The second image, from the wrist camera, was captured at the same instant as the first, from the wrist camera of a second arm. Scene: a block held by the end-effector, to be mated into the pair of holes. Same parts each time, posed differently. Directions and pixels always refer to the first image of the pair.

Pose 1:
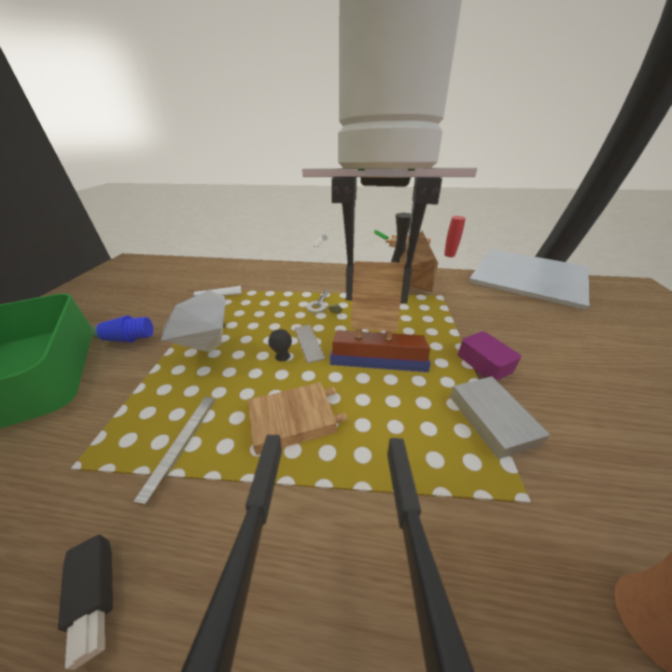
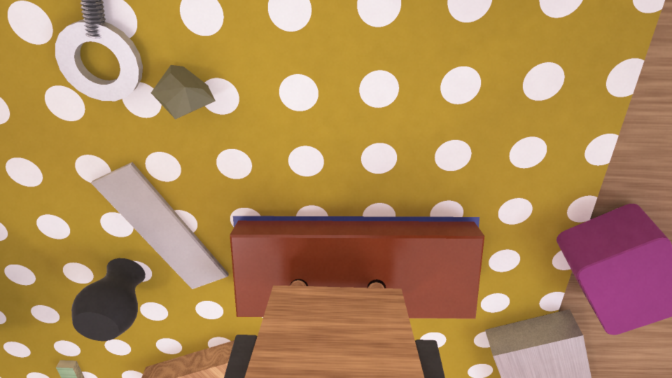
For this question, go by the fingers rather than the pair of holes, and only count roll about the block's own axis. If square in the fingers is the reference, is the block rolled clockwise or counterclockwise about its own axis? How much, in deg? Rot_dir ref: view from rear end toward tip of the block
0°
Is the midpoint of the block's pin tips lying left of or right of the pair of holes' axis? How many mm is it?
left, 0.2 mm
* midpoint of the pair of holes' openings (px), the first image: (373, 338)
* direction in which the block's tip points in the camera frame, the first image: [-0.03, 0.94, 0.34]

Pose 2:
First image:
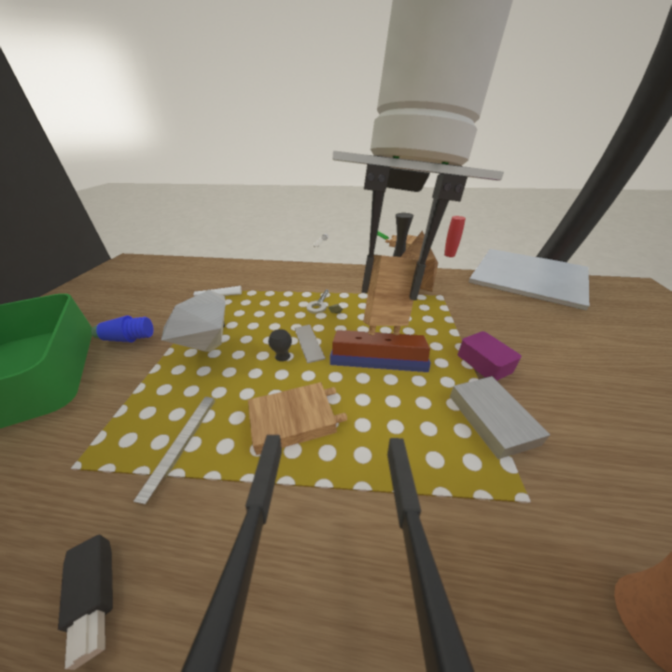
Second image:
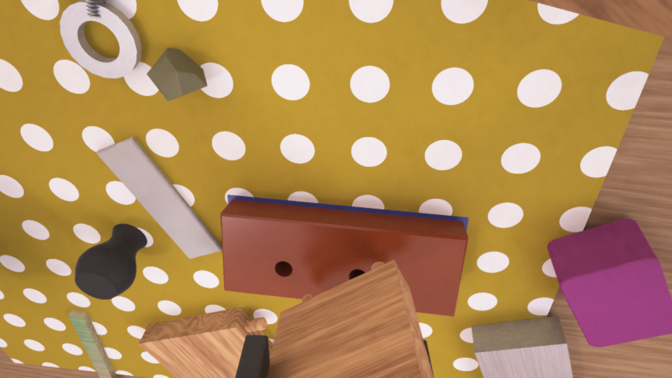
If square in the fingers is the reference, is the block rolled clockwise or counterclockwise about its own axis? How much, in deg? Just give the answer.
counterclockwise, 29°
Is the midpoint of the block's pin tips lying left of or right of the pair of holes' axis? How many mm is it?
right, 9.7 mm
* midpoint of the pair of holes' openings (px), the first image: (373, 338)
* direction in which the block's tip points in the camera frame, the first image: [-0.13, 0.94, 0.32]

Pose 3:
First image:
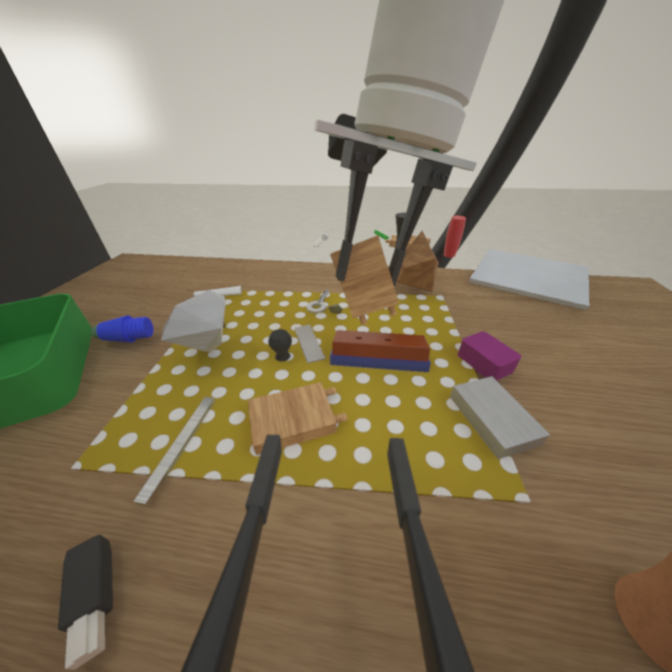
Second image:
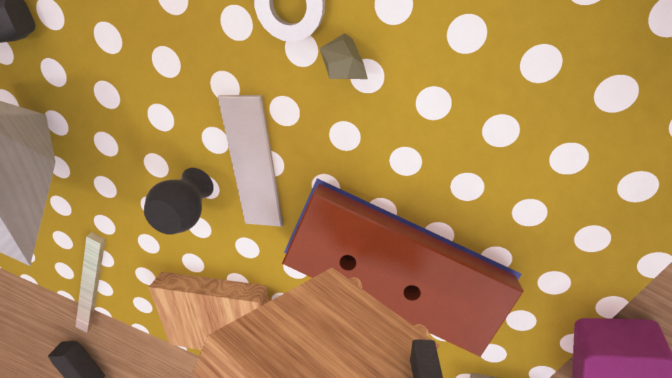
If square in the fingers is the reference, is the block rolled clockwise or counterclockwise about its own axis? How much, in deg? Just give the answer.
clockwise, 26°
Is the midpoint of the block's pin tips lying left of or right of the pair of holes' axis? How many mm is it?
right, 3.8 mm
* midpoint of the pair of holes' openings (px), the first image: (373, 338)
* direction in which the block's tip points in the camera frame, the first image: [0.35, 0.88, 0.33]

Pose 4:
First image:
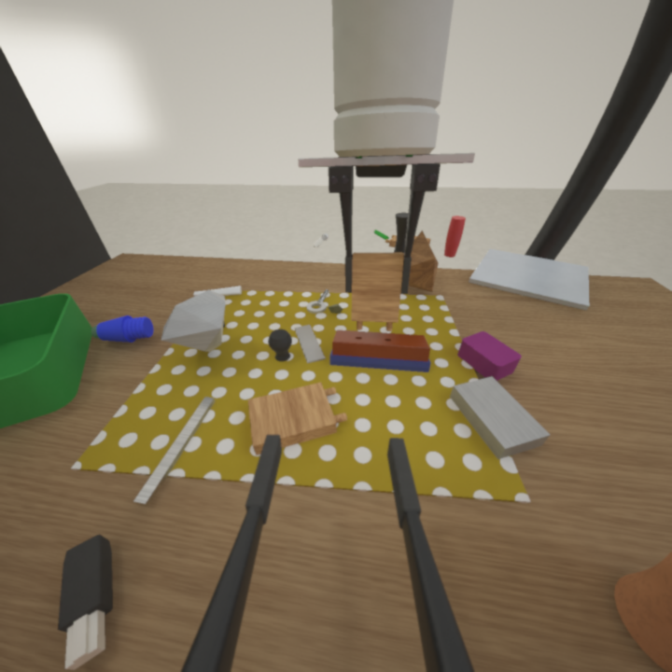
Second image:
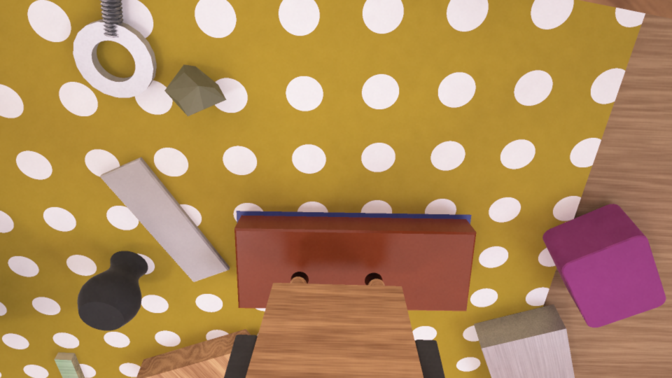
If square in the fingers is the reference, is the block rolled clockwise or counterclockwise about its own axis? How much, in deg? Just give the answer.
0°
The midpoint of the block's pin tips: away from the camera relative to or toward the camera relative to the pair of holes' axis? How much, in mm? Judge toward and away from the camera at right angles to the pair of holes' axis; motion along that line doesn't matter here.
away, 2.9 mm
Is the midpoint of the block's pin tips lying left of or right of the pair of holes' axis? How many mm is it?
0.0 mm
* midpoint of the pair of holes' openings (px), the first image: (373, 338)
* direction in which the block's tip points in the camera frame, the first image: [0.00, 0.93, 0.38]

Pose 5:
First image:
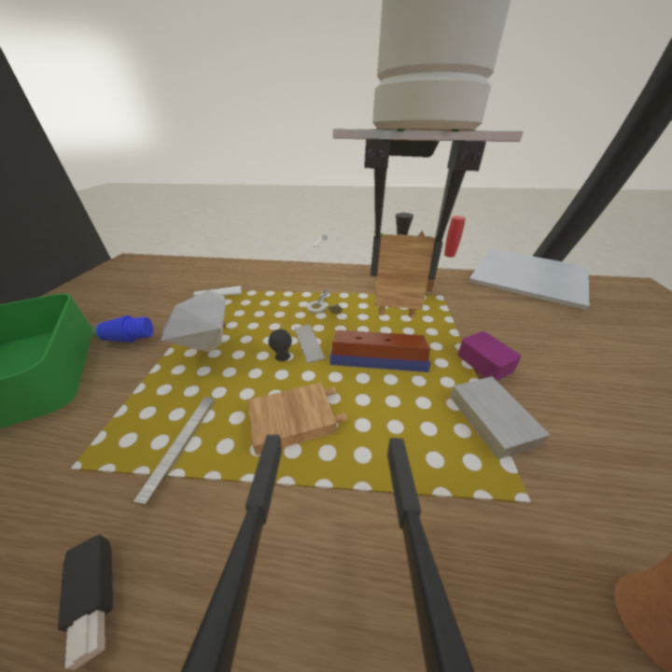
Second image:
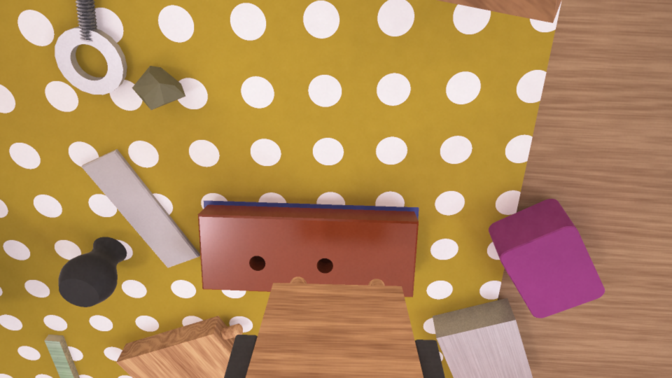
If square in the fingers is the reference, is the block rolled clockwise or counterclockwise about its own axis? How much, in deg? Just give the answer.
0°
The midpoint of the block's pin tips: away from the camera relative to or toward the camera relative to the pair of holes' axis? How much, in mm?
away, 5.0 mm
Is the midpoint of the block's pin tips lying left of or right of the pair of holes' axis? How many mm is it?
right, 19.9 mm
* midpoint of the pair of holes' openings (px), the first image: (373, 338)
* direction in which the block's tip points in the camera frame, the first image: [-0.04, 0.91, 0.42]

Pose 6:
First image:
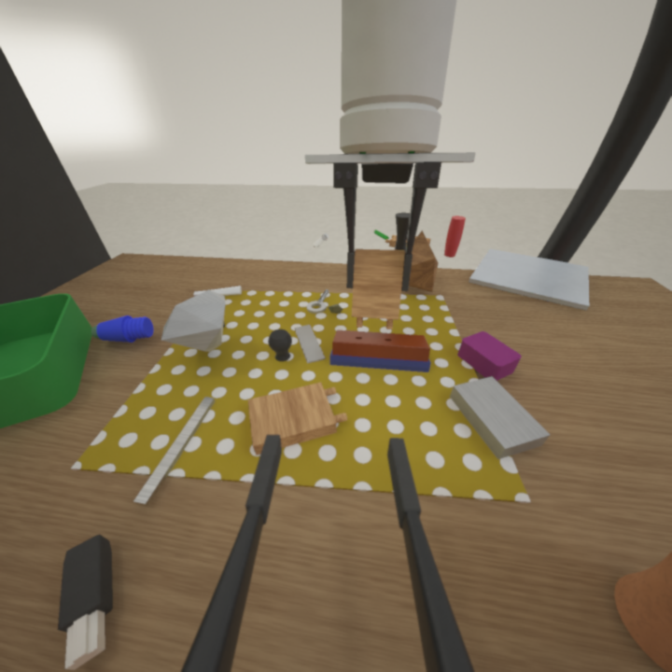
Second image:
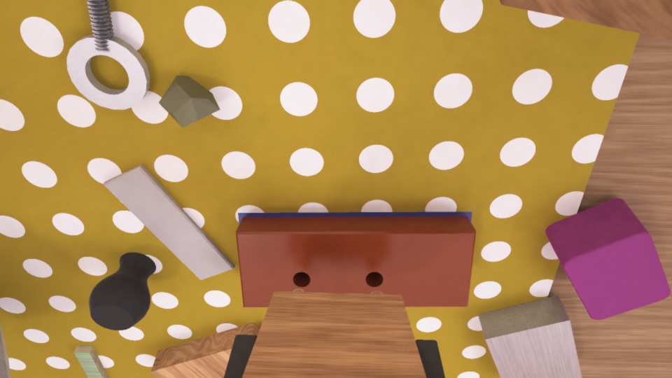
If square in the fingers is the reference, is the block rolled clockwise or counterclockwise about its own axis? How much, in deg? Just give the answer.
0°
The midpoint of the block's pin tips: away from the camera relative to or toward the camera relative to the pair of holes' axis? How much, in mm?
toward, 0.2 mm
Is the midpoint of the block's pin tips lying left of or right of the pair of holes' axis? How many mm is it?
0.0 mm
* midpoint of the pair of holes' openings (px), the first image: (373, 338)
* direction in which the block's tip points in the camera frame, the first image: [-0.04, 0.98, 0.20]
